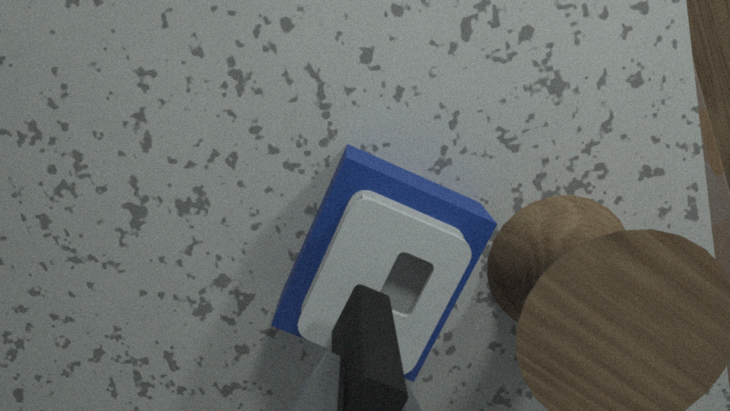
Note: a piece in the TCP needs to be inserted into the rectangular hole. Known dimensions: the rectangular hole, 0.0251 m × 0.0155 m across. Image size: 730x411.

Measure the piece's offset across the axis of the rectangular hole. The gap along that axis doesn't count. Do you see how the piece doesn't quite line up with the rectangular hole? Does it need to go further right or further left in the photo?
It needs to go further right.

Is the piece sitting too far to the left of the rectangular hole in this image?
Yes

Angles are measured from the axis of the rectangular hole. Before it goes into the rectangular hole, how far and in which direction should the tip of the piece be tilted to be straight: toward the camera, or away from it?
3° away from the camera

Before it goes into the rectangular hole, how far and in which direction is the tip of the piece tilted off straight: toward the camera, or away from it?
3° toward the camera

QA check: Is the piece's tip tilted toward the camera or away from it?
The tip is tilted 3° toward the camera.

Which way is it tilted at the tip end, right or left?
left

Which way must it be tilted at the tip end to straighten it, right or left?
right

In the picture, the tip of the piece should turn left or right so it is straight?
right

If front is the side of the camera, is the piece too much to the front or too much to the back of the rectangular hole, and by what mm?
Too much to the back, 6 mm.

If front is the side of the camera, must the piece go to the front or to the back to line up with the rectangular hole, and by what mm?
To the front, 6 mm.

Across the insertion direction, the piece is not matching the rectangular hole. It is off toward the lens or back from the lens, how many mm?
Back from the lens, 6 mm.
